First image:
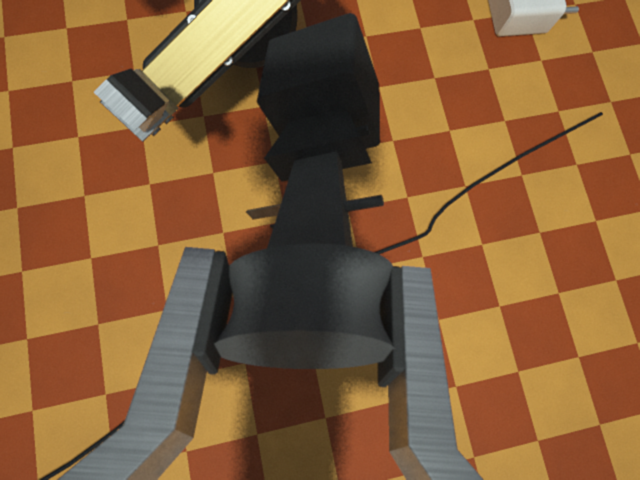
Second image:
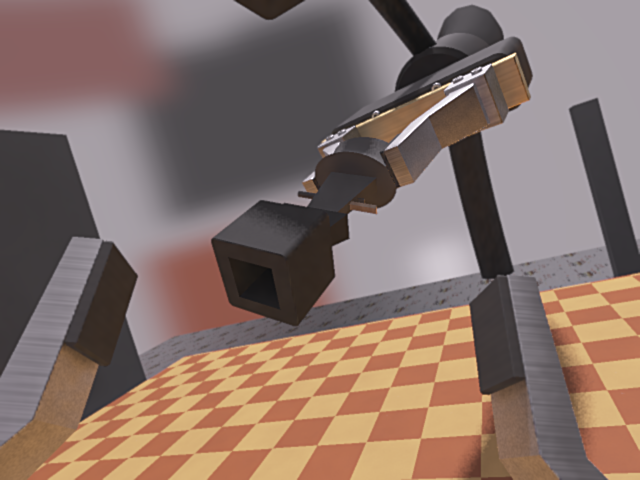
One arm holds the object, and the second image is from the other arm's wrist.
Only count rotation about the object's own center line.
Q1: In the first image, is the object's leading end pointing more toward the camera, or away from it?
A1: Away
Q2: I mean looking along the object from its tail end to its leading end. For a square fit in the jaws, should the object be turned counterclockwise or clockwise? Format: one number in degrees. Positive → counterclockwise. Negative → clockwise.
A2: -26
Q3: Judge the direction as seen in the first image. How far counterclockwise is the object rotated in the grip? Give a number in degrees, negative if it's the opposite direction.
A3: 26
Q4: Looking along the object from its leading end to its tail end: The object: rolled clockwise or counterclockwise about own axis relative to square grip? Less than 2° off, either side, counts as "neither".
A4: Clockwise
